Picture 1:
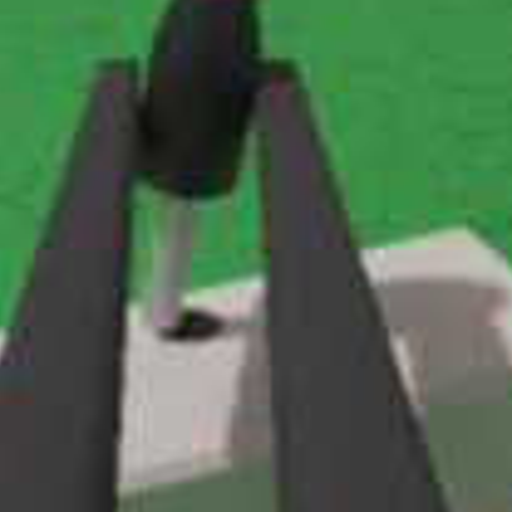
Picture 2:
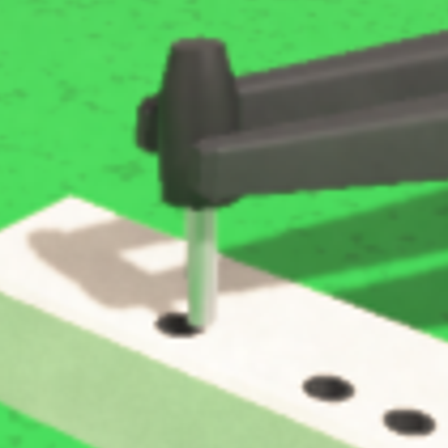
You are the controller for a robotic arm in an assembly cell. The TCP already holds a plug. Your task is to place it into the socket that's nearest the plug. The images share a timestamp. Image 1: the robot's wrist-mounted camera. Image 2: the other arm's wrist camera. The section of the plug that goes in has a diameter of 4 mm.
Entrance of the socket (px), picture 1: [189, 325]
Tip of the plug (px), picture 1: [158, 323]
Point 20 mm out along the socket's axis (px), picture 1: [188, 158]
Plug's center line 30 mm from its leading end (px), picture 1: [204, 63]
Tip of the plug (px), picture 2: [202, 324]
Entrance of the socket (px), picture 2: [179, 325]
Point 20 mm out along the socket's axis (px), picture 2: [188, 193]
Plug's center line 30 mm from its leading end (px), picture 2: [198, 109]
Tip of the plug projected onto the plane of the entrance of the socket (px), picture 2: [201, 333]
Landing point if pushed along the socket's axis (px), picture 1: [158, 334]
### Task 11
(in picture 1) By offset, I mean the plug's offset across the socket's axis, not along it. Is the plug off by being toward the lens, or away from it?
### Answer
Toward the lens, 1.7 mm.
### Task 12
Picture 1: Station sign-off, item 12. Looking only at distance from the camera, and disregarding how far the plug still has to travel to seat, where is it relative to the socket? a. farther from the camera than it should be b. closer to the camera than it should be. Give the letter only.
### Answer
b
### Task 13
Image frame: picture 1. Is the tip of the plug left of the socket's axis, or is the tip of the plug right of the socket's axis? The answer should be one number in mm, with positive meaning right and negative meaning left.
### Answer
-3.1
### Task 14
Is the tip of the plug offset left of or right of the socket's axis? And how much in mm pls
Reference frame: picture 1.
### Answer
Left, 3.1 mm
